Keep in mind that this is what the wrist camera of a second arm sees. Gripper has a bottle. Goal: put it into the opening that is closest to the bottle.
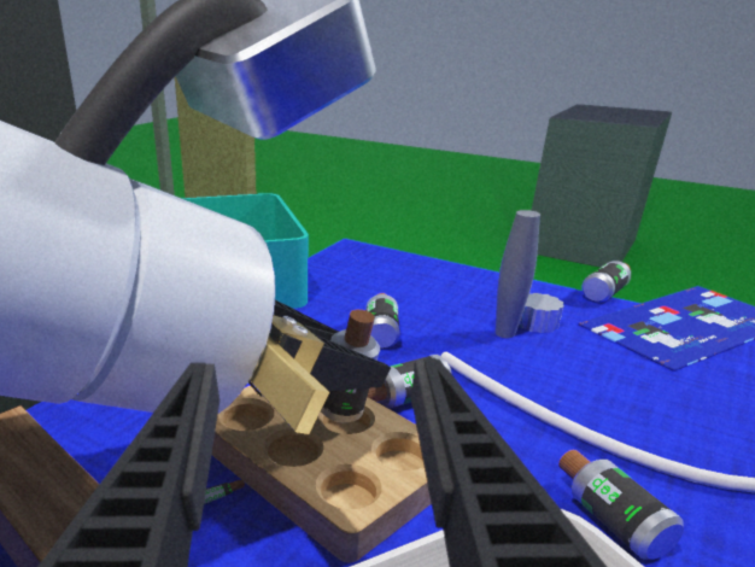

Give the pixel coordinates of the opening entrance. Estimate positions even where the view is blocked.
(346, 416)

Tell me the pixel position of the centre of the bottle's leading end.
(339, 410)

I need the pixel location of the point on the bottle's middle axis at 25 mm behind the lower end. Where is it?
(350, 366)

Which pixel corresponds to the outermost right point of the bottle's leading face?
(357, 413)

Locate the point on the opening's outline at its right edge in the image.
(370, 418)

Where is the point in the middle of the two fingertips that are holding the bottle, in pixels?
(365, 361)

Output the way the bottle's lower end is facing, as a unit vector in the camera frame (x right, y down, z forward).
[-0.15, 0.81, 0.57]

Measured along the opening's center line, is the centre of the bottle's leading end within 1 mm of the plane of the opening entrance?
No

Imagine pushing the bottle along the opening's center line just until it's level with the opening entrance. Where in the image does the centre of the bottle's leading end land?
(338, 422)

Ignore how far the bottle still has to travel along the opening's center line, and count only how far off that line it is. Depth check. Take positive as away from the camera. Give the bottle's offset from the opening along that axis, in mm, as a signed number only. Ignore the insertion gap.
-5

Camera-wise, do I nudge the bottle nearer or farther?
farther

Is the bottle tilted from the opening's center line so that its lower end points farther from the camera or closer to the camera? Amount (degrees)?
4° farther
